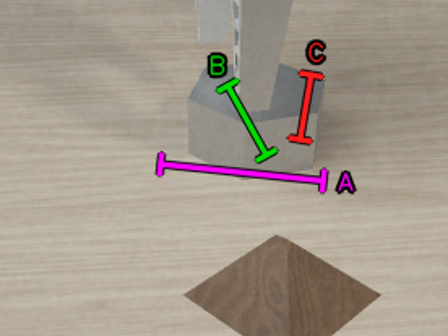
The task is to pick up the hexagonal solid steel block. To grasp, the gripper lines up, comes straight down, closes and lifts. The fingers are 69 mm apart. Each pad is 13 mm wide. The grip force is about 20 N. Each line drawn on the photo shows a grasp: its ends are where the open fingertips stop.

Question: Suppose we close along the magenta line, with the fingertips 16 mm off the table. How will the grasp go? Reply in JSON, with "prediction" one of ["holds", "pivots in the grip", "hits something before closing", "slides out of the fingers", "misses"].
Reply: {"prediction": "misses"}
